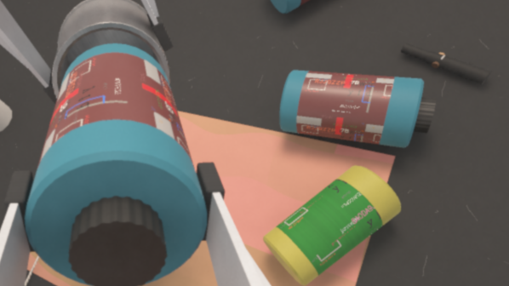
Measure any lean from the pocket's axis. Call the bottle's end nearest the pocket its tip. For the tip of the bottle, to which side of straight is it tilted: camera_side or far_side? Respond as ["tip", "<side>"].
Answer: ["tip", "far_side"]
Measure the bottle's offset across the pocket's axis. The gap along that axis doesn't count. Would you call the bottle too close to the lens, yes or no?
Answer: Yes
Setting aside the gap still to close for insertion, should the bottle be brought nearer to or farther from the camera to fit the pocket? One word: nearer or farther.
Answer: farther
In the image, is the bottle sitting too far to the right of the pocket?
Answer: Yes
